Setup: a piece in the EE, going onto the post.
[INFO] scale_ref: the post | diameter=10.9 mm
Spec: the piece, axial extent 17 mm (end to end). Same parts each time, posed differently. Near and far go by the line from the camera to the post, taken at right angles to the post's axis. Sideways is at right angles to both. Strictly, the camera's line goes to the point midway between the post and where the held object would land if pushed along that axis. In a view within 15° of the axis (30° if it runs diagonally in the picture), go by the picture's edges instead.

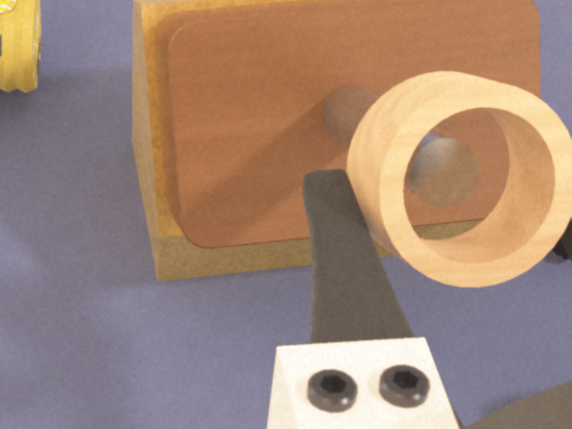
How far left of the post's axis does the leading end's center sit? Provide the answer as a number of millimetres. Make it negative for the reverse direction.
3.0
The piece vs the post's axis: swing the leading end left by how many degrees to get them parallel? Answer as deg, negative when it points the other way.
-2
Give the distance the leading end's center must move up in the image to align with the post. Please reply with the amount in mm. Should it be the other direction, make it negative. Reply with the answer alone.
-2.1
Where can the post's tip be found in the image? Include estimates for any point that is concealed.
(444, 172)
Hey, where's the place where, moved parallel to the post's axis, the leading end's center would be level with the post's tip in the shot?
(426, 159)
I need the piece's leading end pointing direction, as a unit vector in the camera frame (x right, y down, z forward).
[-0.14, -0.22, 0.97]

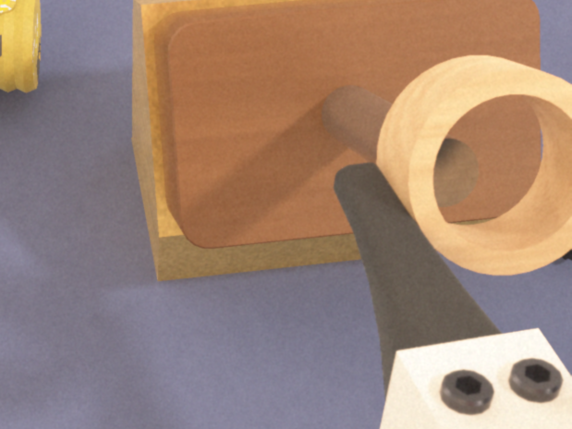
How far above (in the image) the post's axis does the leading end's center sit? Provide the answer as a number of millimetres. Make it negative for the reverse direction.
4.6
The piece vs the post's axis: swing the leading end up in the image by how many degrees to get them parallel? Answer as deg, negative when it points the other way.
0
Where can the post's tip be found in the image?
(444, 172)
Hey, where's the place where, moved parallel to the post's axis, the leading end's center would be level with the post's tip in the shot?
(453, 142)
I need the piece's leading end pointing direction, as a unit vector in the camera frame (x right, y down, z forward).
[-0.11, -0.26, 0.96]

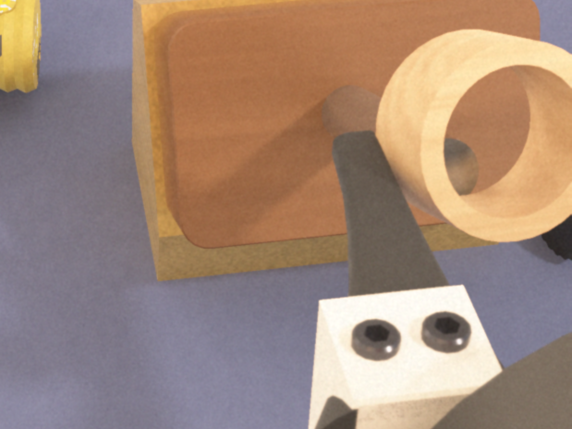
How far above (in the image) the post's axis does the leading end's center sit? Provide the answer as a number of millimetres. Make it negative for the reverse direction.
7.7
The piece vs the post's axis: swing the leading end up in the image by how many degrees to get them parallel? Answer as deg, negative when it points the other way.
4
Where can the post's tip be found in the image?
(444, 172)
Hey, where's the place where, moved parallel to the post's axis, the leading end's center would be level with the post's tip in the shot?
(460, 122)
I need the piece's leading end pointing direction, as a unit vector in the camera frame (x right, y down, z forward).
[-0.23, -0.25, 0.94]

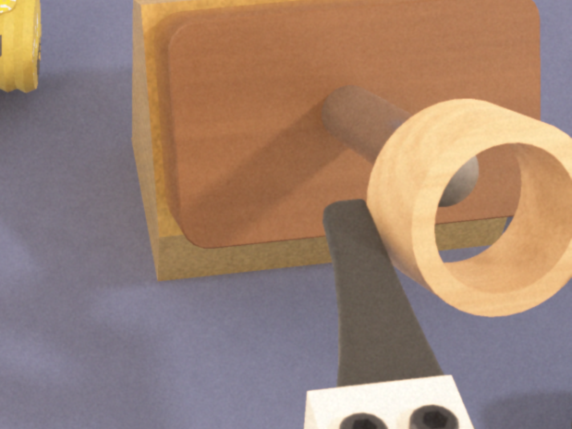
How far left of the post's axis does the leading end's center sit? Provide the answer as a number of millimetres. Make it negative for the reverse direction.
-0.2
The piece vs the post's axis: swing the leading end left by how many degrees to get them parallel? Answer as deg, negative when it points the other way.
-7
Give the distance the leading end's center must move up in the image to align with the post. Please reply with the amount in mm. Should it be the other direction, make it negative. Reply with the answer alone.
2.2
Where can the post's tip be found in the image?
(444, 172)
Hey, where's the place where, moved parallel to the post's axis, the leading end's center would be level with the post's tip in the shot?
(445, 186)
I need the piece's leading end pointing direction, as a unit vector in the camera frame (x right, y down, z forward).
[-0.23, -0.28, 0.93]

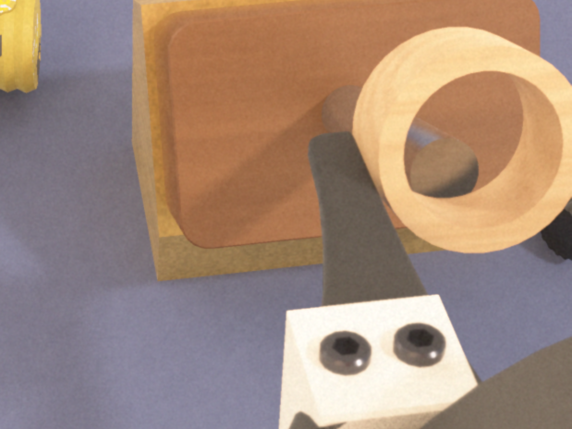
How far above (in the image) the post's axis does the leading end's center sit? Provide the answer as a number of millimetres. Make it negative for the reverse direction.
6.4
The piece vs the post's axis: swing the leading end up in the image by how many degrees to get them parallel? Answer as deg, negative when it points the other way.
-3
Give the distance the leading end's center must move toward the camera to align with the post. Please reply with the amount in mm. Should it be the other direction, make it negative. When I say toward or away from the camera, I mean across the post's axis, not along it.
-7.1
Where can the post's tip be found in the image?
(444, 172)
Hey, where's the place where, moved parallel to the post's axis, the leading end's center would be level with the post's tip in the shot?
(428, 114)
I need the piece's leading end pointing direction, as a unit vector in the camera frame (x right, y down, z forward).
[-0.07, -0.31, 0.95]

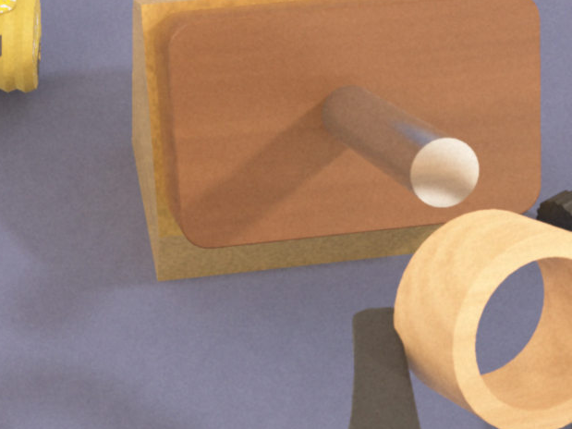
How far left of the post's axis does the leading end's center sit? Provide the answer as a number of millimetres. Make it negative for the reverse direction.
-1.6
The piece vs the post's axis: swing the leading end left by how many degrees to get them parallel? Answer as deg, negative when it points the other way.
-12
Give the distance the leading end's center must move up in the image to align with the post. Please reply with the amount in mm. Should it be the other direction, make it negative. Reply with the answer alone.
16.9
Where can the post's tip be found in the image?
(444, 172)
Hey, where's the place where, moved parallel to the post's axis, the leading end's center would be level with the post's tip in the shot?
(448, 278)
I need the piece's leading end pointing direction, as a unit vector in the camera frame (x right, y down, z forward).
[-0.32, -0.23, 0.92]

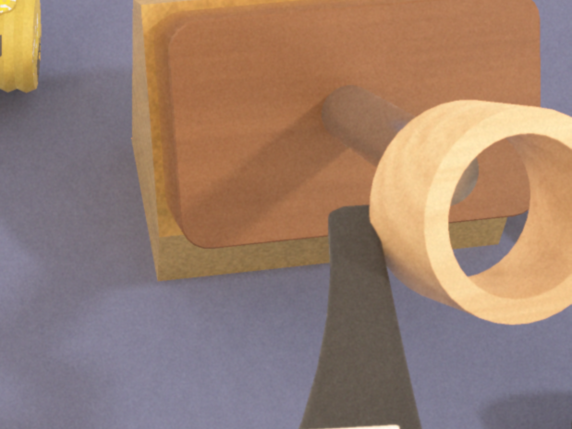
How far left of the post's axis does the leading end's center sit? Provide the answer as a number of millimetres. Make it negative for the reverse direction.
3.5
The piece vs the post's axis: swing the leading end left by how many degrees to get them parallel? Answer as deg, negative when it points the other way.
-10
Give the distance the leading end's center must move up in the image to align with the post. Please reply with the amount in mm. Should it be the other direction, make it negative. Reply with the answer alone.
0.4
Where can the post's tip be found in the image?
(444, 172)
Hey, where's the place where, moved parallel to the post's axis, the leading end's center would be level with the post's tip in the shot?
(422, 175)
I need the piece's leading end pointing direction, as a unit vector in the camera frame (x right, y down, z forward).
[-0.28, -0.17, 0.95]

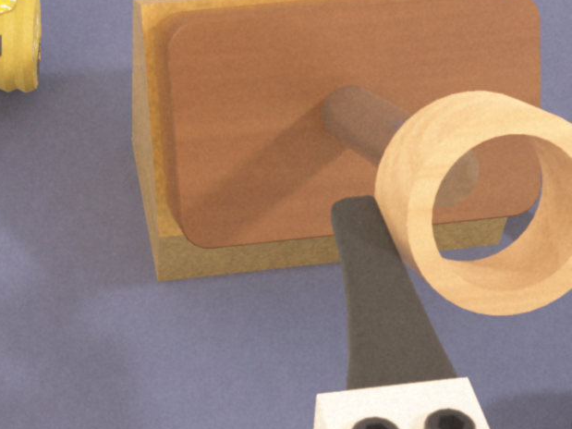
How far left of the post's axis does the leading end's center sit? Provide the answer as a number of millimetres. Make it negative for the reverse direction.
0.0
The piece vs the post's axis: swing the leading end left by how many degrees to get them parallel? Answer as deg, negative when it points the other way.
0
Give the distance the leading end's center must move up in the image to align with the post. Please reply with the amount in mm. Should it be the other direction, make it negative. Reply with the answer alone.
0.0
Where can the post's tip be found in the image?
(444, 172)
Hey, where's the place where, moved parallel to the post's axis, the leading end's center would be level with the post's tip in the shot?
(444, 172)
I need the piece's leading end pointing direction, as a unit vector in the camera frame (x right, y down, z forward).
[-0.11, -0.26, 0.96]
